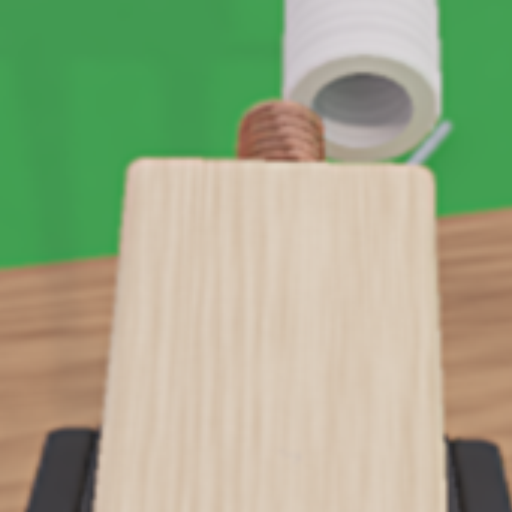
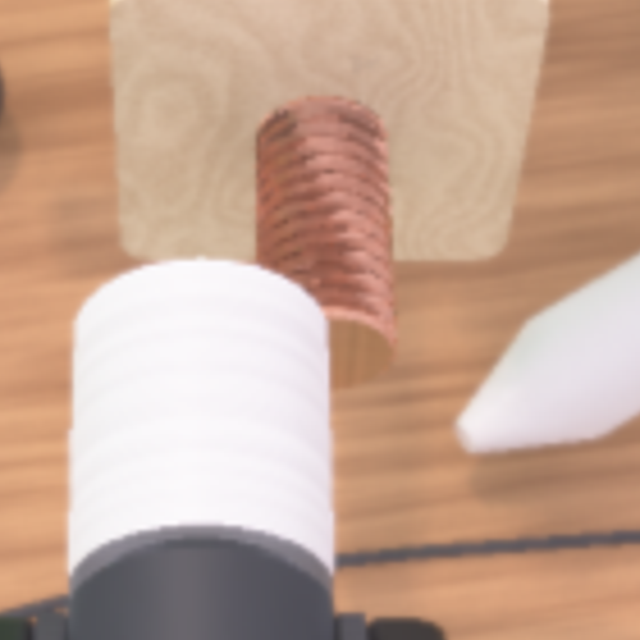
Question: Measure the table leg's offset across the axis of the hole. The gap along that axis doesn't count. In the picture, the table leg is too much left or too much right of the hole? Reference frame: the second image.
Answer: Too much right
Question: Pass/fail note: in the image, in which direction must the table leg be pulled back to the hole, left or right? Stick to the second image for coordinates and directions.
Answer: Left
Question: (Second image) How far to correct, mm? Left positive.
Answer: 8.7 mm
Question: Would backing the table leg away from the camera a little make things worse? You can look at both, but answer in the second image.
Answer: Yes
